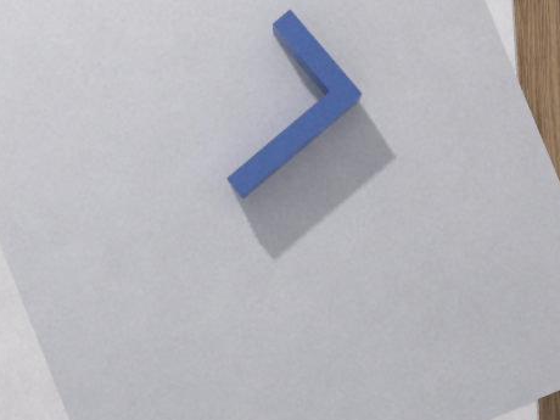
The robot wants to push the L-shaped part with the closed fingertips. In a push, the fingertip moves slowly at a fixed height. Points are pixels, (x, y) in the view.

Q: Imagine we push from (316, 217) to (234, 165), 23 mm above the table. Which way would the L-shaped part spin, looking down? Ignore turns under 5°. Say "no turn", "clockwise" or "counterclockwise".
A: clockwise
